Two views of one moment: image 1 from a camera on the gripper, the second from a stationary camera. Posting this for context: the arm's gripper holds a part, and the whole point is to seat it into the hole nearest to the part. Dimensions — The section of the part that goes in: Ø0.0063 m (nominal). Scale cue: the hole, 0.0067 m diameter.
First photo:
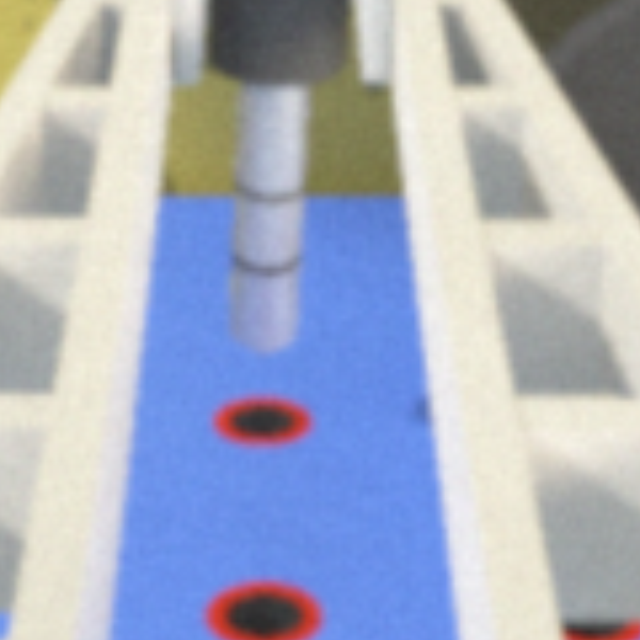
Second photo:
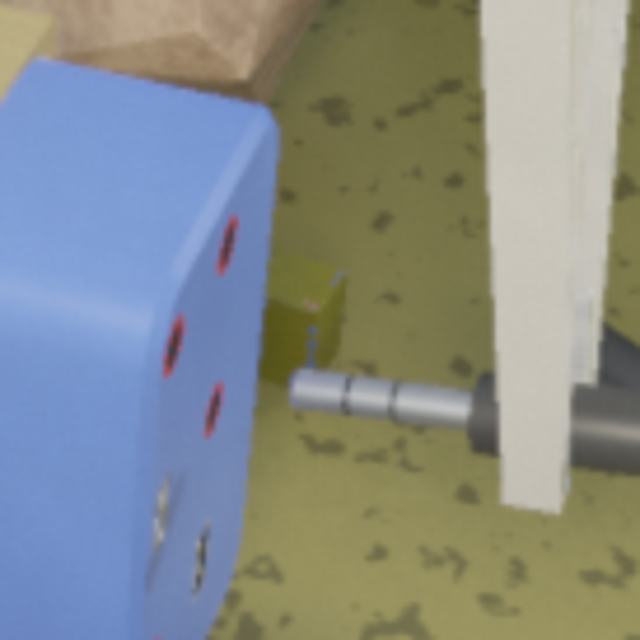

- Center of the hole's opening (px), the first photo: (262, 421)
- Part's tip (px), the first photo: (262, 338)
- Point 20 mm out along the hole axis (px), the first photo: (261, 228)
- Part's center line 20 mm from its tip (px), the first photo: (271, 151)
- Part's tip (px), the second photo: (293, 387)
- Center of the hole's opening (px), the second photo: (213, 409)
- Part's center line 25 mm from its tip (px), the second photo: (448, 408)
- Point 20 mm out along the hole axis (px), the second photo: (334, 440)
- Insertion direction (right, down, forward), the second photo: [-0.93, -0.23, 0.28]
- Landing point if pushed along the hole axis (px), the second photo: (217, 368)
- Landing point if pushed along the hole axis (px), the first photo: (263, 465)
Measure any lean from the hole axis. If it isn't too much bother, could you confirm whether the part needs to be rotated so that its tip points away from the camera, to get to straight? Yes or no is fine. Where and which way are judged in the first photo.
No
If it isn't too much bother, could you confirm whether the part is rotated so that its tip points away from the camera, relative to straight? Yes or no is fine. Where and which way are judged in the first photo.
Yes
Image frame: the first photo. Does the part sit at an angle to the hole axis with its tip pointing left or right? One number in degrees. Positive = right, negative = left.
-2.7
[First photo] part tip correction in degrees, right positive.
2.7
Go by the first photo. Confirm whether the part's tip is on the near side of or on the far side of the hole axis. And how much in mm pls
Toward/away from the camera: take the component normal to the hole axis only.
Near side, 9 mm
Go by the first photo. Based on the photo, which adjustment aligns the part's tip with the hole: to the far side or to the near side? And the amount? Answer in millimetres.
Far side, 9 mm
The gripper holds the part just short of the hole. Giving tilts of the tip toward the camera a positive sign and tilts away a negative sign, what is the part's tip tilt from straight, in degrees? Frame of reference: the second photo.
-8.6°
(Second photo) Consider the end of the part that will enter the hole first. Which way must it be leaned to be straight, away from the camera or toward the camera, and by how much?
Toward the camera, 8.6°
